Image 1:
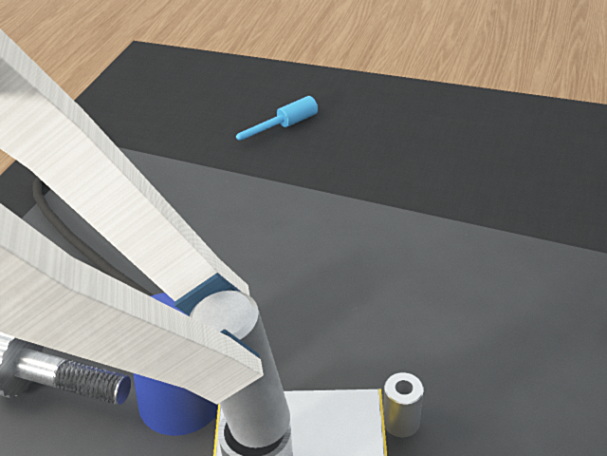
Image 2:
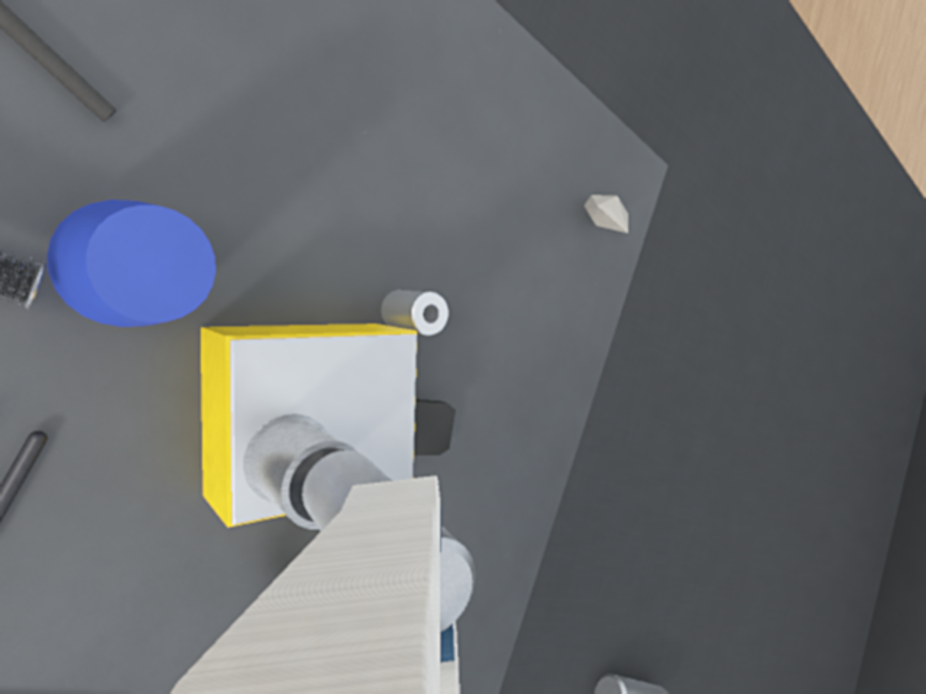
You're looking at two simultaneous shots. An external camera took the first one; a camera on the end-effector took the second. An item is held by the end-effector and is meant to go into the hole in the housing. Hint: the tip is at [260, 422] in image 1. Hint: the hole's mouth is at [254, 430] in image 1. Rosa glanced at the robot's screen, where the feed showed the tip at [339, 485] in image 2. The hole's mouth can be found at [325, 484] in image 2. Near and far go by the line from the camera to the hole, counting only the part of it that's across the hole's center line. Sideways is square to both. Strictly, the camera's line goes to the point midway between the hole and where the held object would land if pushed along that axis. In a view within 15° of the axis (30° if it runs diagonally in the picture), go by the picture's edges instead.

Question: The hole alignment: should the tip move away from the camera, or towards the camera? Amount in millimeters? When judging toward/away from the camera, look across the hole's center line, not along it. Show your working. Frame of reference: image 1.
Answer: Image 1: tip at [260, 422], hole at [254, 430]
Image 2: tip at [339, 485], hole at [325, 484]
Let g be the gap along the axis, d the offset away from image 1's camera, and s the offset to the right in image 1
s ≈ 2.9 mm
In image 1 it looks 2.5 mm out along the axis: 0.57 g + 0.82 d - 0.01 s = 2.5
In image 2 it looks 3.7 mm out along the axis: 0.5 g - 0.66 d + 0.56 s = 3.7
Solving: g = 4.3 mm, d = 0.1 mm
So: Towards, 0.1 mm
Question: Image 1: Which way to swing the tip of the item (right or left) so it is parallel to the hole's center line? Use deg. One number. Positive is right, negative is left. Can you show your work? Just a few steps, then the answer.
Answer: Tip at [260, 422]
50 mm back along its center line: [233, 347]
If it were straight, that would be at [251, 341]
The difference has a component of 18.1 px left
At about 2.77 px/mm, that's 18.1 / 2.77 = 6.5 mm
Its tail end leans asin(6.5 / 50) = 7° that way, so its tip points right
So: -7
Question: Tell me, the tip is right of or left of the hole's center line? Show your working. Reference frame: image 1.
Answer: Tip at [260, 422], hole at [254, 430]
Gap along the axis ≈ 4.2 mm
Pushed straight in, it lands at [261, 428]
Its miss has a component of 7.2 px right
Scale that way ≈ 2.46 px/mm
Offset = 7.2 / 2.46 = 2.9 mm
So: Right
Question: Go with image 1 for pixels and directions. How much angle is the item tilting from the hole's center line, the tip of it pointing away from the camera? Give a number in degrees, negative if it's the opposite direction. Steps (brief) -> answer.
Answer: Tip at [260, 422]
50 mm back along its center line: [233, 347]
If it were straight, that would be at [251, 341]
The difference has a component of 2.3 px towards the camera
At about 2.11 px/mm, that's 2.3 / 2.11 = 1.1 mm
Its tail end leans asin(1.1 / 50) = 1° that way, so its tip points away from the camera
So: 1
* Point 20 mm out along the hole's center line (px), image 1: [250, 400]
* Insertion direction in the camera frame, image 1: [0.03, 0.75, 0.66]
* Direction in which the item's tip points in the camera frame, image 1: [0.16, 0.71, 0.68]
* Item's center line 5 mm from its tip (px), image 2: [344, 491]
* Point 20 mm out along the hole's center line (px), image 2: [352, 504]
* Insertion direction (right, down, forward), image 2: [-0.59, -0.11, 0.80]
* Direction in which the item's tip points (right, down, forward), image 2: [-0.48, -0.16, 0.86]
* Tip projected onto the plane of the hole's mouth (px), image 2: [334, 481]
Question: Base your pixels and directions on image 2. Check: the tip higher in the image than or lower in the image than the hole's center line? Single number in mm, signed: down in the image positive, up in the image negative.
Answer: -2.3
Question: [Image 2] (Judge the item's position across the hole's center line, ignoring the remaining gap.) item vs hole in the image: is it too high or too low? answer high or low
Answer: high
